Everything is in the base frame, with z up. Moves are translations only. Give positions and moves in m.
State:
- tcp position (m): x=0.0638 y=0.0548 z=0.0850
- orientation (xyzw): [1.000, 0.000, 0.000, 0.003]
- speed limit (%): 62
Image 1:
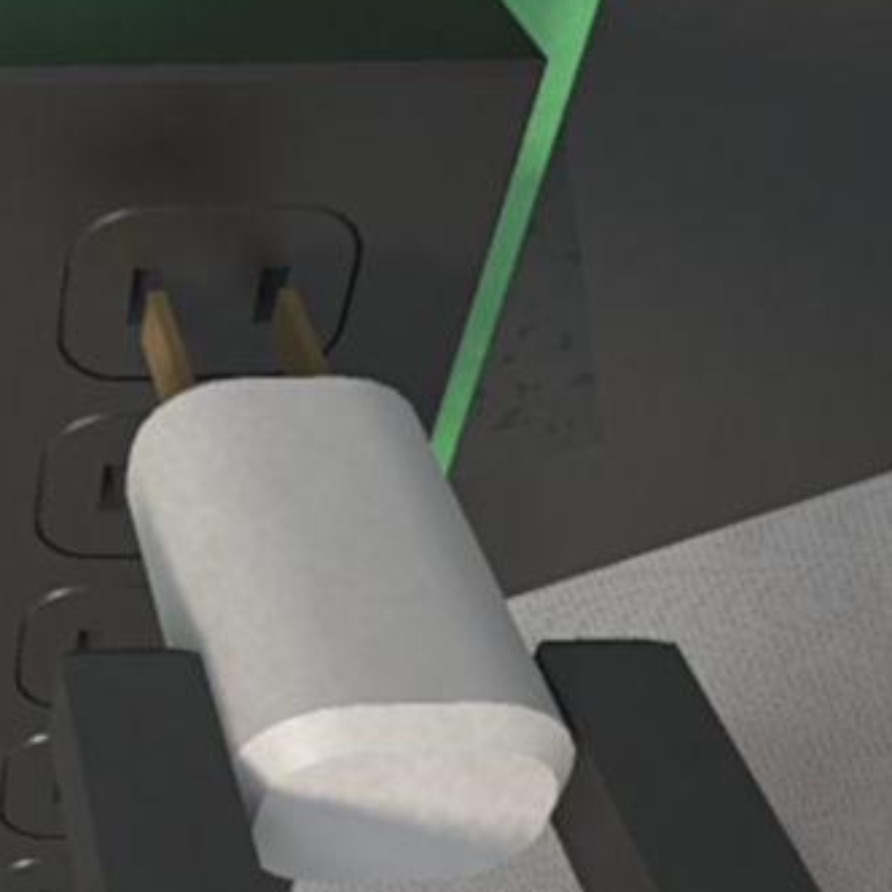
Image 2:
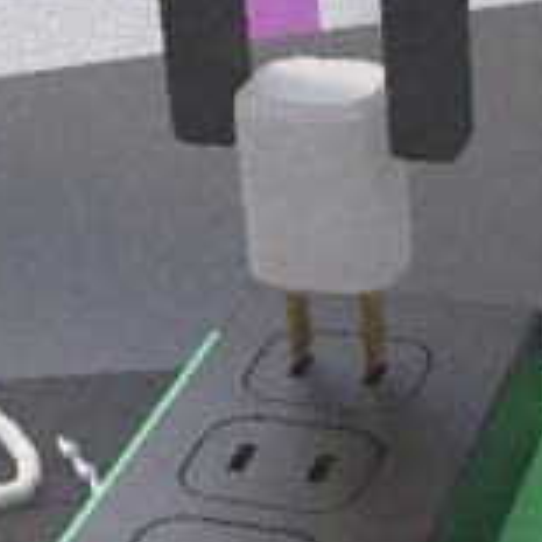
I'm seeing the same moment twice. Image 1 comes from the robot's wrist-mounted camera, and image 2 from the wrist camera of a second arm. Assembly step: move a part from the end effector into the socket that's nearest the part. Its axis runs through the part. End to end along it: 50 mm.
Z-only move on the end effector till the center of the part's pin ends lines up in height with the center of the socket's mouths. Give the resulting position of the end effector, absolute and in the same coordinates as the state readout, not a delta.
x=0.0638 y=0.0548 z=0.0828
